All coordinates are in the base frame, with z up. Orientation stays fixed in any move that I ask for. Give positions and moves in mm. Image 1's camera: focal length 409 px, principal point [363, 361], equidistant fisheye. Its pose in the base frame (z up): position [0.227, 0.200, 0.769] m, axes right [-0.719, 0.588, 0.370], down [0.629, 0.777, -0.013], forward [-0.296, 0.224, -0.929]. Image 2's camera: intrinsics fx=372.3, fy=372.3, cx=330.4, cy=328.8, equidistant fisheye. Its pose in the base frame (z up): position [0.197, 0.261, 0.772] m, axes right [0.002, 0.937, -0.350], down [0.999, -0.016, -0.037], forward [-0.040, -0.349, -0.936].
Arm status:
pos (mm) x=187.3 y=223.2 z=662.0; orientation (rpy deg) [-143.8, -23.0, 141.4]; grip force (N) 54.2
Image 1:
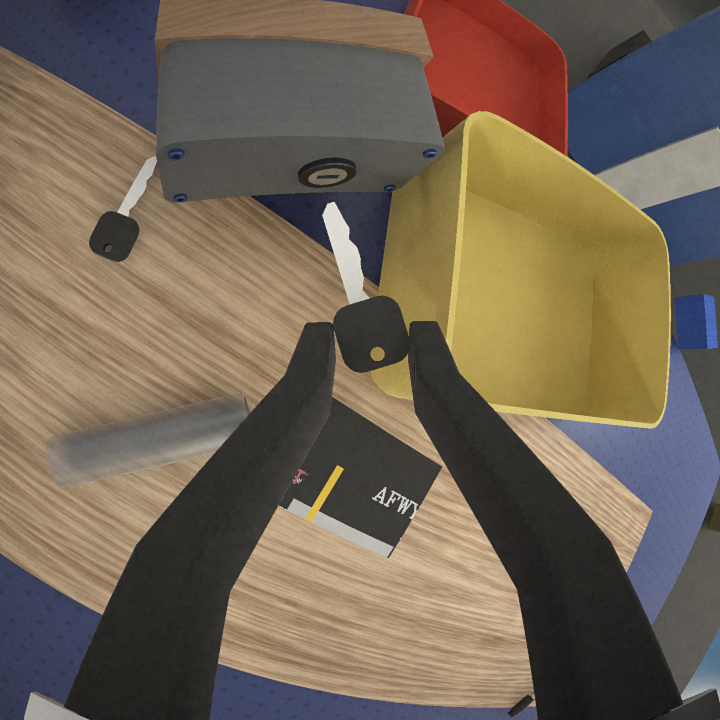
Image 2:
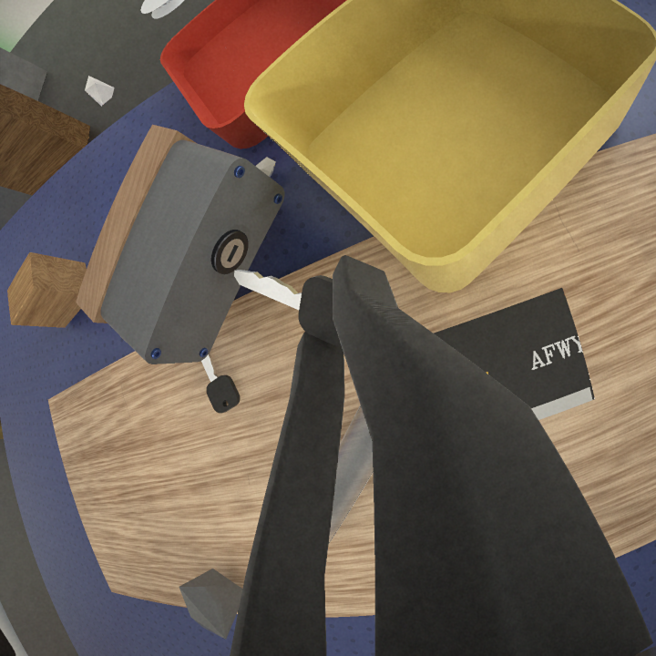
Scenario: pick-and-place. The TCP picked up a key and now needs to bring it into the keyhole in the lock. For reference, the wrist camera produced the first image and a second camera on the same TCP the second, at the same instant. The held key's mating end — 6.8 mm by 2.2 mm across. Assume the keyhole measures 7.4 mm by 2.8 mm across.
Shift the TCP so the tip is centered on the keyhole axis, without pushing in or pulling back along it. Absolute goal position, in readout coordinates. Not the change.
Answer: x=183.6 y=225.3 z=651.1

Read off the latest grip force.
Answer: 54.2 N
